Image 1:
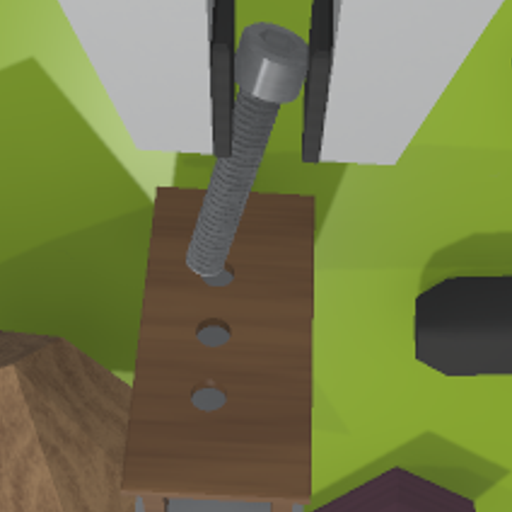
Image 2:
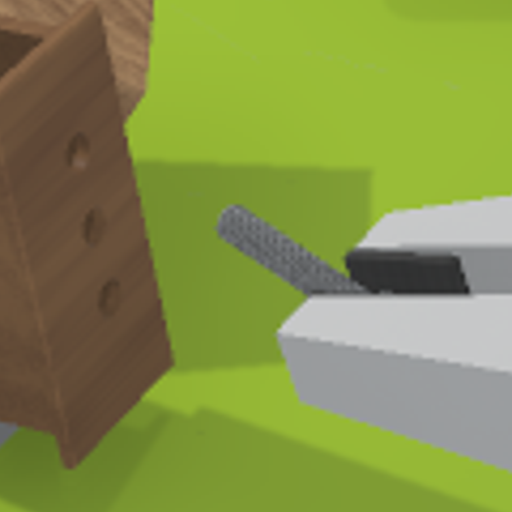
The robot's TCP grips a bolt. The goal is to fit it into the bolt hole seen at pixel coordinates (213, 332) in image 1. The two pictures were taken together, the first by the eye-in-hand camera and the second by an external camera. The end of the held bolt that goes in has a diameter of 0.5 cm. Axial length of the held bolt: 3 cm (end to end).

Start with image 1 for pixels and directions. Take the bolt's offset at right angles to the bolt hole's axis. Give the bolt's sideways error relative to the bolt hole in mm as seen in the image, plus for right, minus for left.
-1.1 mm

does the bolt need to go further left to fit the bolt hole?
no

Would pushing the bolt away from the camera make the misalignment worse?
No

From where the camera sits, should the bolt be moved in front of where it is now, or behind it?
behind

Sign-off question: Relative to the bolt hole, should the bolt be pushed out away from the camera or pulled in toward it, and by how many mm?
Out away from the camera, 5.2 mm

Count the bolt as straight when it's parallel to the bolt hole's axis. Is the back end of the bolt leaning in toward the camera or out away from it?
away

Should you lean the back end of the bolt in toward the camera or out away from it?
toward

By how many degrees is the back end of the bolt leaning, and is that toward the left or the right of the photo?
16.1°, toward the right.

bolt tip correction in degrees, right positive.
16.1

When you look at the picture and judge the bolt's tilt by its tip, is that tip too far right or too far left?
The tip is too far left.
